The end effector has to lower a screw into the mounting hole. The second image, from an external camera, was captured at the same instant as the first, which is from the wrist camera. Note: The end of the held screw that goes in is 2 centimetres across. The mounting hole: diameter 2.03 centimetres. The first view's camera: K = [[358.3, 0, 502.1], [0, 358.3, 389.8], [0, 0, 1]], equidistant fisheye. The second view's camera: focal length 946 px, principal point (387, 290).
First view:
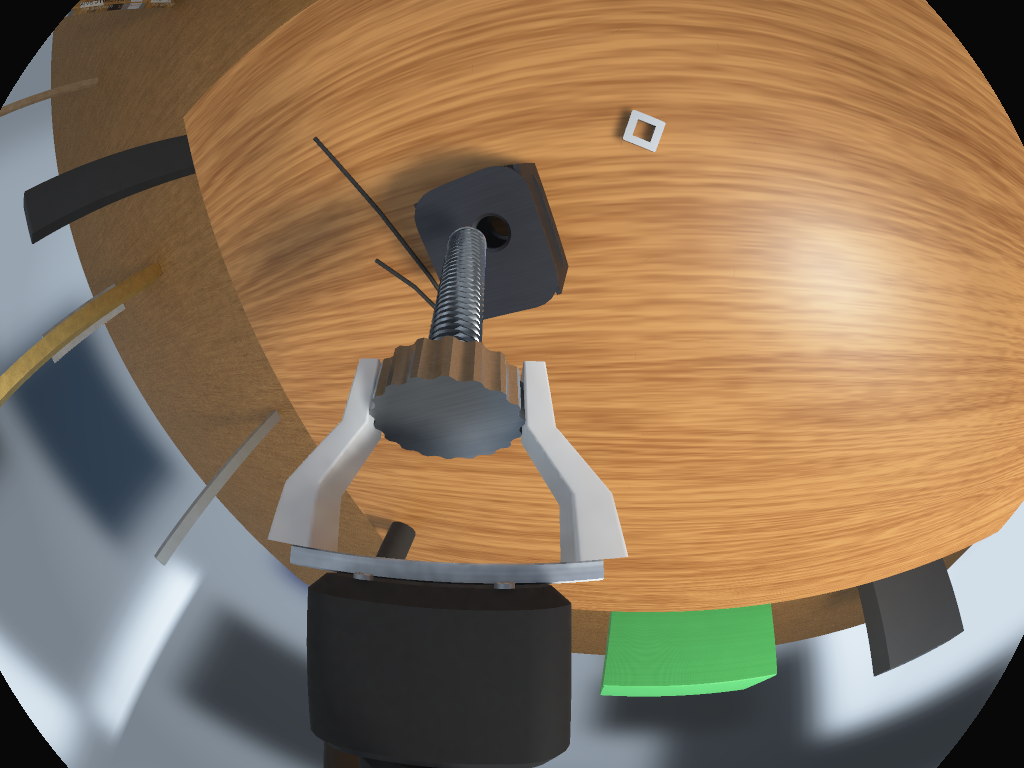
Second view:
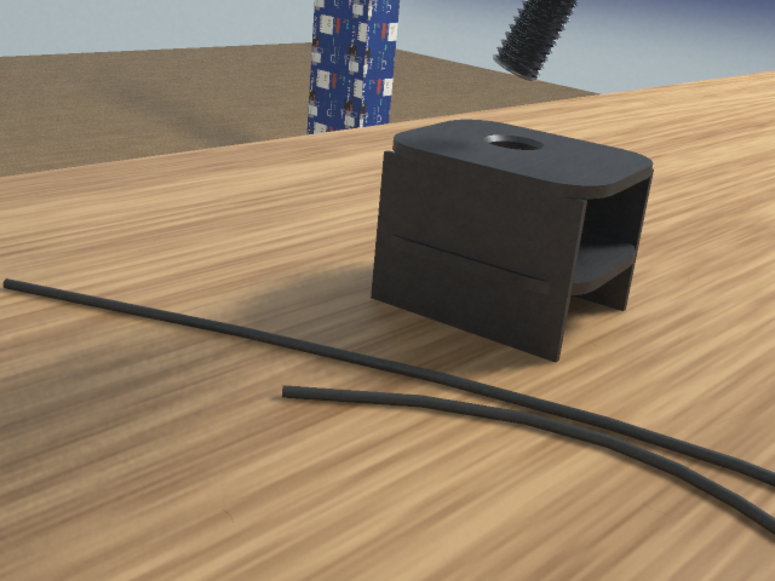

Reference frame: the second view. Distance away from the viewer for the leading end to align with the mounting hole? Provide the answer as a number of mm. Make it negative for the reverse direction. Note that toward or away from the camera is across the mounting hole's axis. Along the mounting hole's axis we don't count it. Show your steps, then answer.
The second view: leading end at (514, 69), mounting hole at (514, 142)
The first view: leading end at (467, 242), mounting hole at (490, 233)
Let g be the gap along the axis, d the offset away from the second view's camera, and s the offset to the right in the second view
s ≈ -3.9 mm
In the second view it looks 27.3 mm out along the axis: 0.98 g + 0.21 d = 27.3
In the first view it looks 12.3 mm out along the axis: 0.33 g - 0.94 d - 0.12 s = 12.3
Solving: g = 28.4 mm, d = -2.6 mm
=> 2.6

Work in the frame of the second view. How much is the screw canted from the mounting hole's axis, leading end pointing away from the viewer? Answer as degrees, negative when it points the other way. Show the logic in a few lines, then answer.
If it were straight, the screw would be seen about 82° from end-on
It's seen about 80° from end-on
Its back end leans 82 - 80 = 2° toward the viewer, so its leading end points away from the viewer
=> 2

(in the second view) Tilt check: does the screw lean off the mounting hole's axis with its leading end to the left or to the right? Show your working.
Leading end at (514, 69)
20 mm back along its center line: (540, 21)
If it were straight, that would be at (521, 15)
The difference has a component of 19.3 px to the right
At about 2.68 px/mm, that's 19.3 / 2.68 = 7.2 mm
Its back end leans asin(7.2 / 20) = 21° that way, so its leading end points to the left
=> left
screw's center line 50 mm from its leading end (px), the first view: (459, 302)
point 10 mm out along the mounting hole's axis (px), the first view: (486, 236)
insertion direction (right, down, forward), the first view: [0.23, -0.59, 0.77]
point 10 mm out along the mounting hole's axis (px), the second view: (517, 117)
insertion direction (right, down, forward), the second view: [-0.09, 0.92, 0.37]
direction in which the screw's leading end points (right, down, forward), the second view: [-0.43, 0.80, 0.42]
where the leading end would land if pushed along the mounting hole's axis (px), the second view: (504, 142)
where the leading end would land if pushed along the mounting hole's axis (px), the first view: (483, 231)
